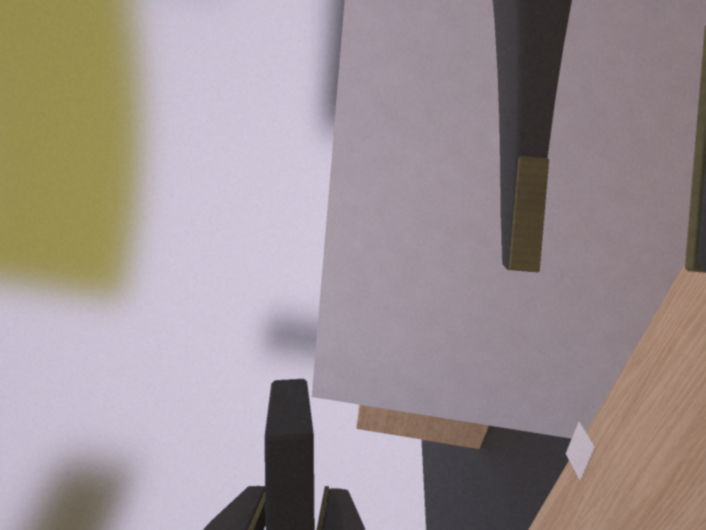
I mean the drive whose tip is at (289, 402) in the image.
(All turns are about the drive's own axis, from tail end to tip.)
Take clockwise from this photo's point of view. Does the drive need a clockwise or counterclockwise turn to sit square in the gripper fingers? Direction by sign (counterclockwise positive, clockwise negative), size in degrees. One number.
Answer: -11.5
